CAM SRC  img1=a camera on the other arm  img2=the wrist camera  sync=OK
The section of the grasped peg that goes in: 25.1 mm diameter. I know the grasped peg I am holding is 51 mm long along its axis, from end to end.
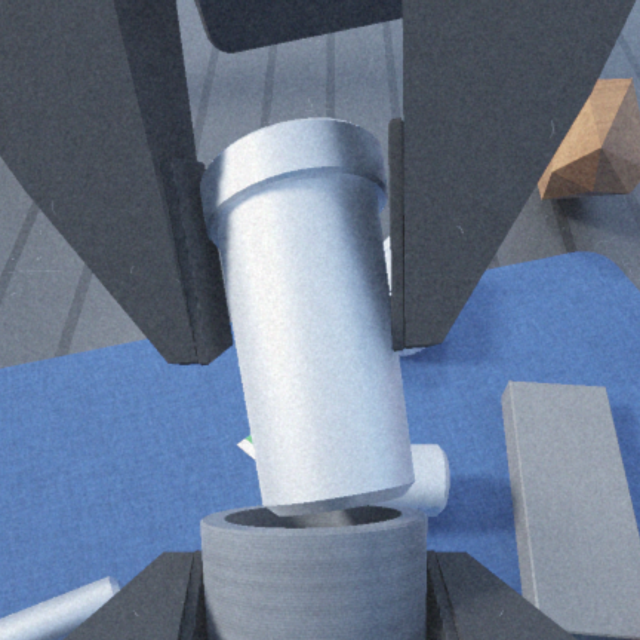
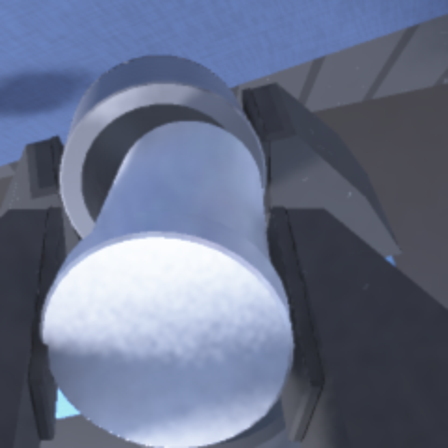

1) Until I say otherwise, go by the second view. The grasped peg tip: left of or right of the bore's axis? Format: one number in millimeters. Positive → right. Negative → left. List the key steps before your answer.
Leading end at (189, 185), bore at (162, 183)
Gap along the axis ≈ 1.6 mm
Pushed straight in, it lands at (188, 182)
Its miss has a component of 25.7 px right
Scale that way ≈ 5.54 px/mm
Offset = 25.7 / 5.54 = 4.6 mm
Final answer: 4.6

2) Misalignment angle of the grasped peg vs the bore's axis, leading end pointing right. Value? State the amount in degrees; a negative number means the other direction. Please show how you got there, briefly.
Leading end at (189, 185)
50 mm back along its center line: (163, 344)
If it were straight, that would be at (225, 354)
The difference has a component of 59.1 px left
At about 8.97 px/mm, that's 59.1 / 8.97 = 6.6 mm
Its tail end leans asin(6.6 / 50) = 8° that way, so its leading end points right
Final answer: 8

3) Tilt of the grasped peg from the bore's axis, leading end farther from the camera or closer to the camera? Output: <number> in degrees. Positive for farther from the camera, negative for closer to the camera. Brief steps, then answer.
Leading end at (189, 185)
50 mm back along its center line: (163, 344)
If it were straight, that would be at (225, 354)
The difference has a component of 16.1 px closer to the camera
At about 7.46 px/mm, that's 16.1 / 7.46 = 2.2 mm
Its tail end leans asin(2.2 / 50) = 3° that way, so its leading end points farther from the camera
Final answer: 3
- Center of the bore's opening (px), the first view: (312, 514)
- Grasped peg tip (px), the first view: (340, 504)
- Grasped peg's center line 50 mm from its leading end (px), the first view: (291, 183)
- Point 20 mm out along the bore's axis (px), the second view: (168, 231)
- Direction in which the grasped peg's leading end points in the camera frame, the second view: [0.15, -0.37, 0.92]
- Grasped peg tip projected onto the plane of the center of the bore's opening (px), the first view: (340, 514)
